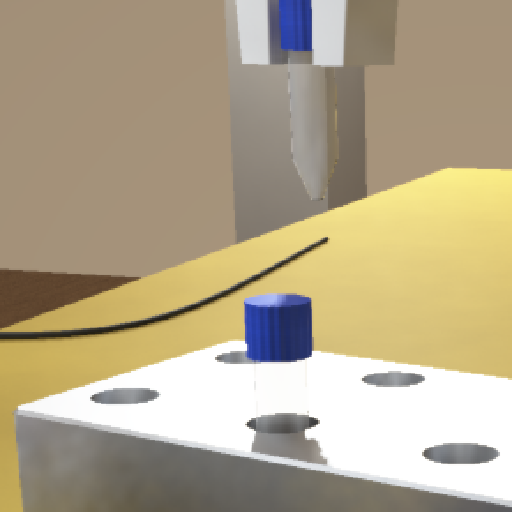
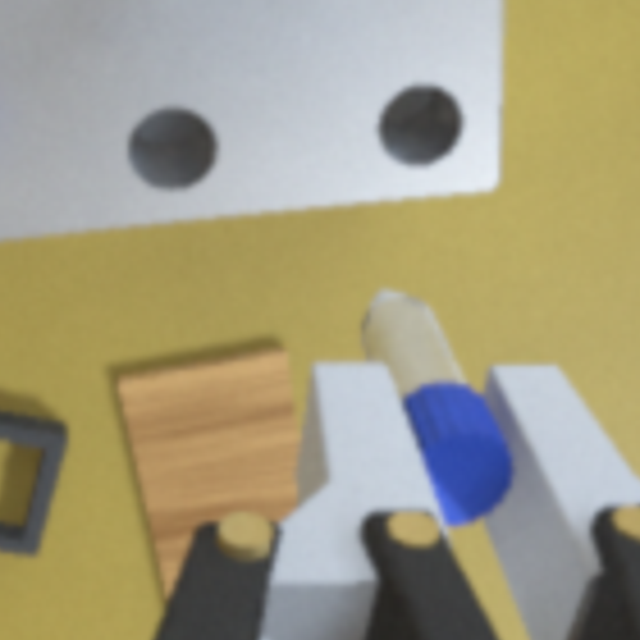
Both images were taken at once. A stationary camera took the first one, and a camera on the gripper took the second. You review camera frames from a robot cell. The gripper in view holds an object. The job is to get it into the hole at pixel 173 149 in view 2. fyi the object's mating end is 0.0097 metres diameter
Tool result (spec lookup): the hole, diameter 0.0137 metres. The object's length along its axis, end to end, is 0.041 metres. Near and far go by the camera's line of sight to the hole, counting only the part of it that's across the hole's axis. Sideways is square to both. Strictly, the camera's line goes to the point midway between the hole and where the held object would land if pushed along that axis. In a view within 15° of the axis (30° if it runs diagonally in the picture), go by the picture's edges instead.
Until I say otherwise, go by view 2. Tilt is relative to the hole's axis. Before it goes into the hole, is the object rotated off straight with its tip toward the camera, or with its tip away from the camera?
It's rotated with its tip away from the camera.
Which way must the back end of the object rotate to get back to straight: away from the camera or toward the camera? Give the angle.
Away from the camera, 2.3°
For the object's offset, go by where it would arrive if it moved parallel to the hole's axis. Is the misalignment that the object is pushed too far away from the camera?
Yes
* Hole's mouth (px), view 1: (393, 379)
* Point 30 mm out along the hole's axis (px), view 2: (189, 239)
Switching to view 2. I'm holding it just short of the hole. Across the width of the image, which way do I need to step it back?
To the left.
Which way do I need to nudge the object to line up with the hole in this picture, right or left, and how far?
Left, 21.9 mm
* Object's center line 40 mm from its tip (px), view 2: (456, 475)
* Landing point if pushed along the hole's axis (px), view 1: (321, 355)
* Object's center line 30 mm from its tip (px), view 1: (311, 52)
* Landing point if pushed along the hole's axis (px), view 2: (336, 189)
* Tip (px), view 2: (384, 298)
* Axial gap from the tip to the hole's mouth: 34.1 mm
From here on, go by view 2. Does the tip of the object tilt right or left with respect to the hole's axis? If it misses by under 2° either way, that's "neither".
neither
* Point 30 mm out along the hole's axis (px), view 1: (391, 233)
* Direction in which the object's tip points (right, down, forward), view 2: [0.02, -0.48, 0.88]
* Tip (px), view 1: (316, 199)
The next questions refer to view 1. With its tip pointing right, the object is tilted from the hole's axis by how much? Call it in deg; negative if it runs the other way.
0.5
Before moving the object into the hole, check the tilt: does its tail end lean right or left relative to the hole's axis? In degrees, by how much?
Left, 0.5°
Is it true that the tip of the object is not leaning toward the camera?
Yes
